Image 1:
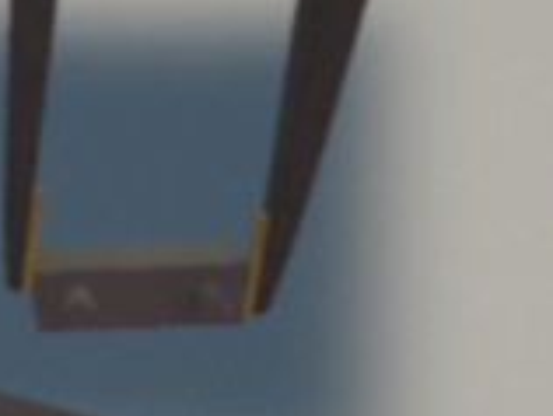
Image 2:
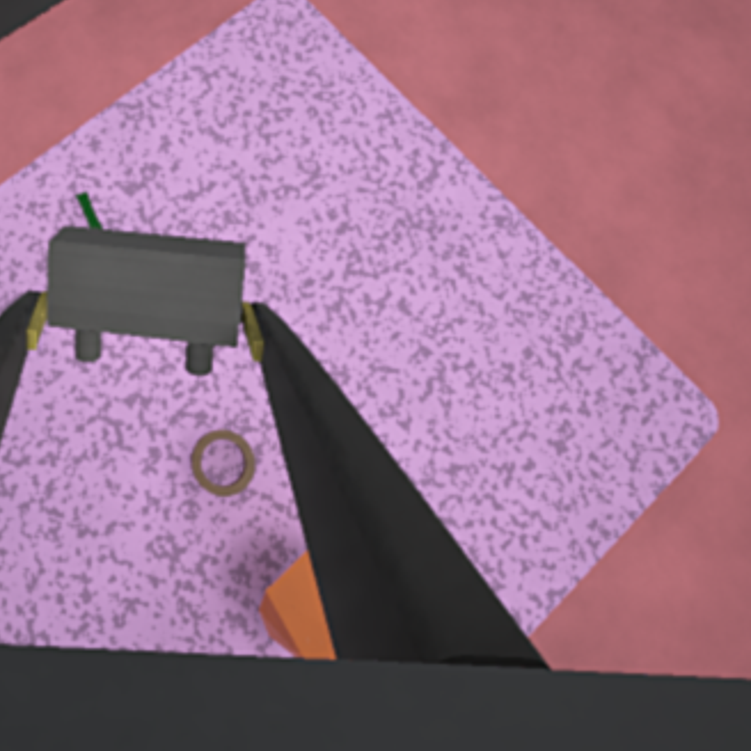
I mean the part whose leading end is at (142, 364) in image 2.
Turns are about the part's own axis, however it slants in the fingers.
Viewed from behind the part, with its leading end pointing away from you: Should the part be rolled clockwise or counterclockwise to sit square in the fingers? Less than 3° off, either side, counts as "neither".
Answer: Counterclockwise
